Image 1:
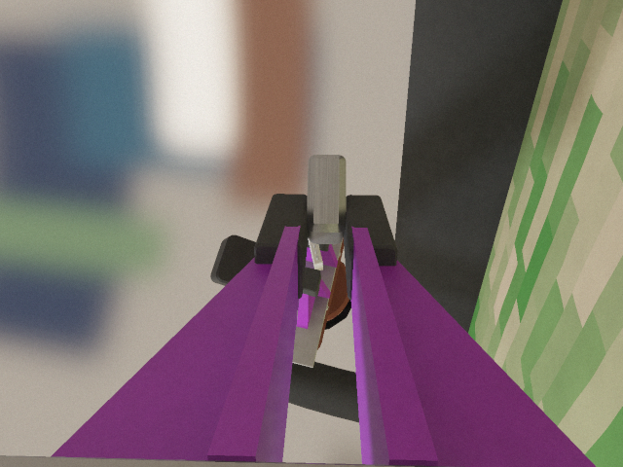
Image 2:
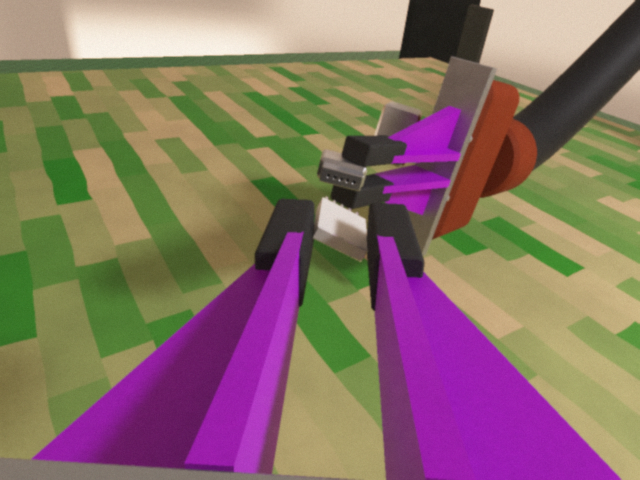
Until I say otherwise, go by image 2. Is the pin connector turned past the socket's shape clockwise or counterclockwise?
clockwise
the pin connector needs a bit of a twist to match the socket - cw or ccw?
ccw
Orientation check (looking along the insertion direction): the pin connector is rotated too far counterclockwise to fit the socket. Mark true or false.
False
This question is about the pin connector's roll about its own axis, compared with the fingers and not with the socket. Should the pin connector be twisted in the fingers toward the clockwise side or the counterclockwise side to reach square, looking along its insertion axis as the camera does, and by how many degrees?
the counterclockwise side, 25.9 degrees
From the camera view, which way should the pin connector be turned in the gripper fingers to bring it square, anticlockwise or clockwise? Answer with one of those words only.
anticlockwise
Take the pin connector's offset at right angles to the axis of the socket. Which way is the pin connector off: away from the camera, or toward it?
toward
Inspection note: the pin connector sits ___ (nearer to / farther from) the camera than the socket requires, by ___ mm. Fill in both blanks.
Nearer to, 4 mm
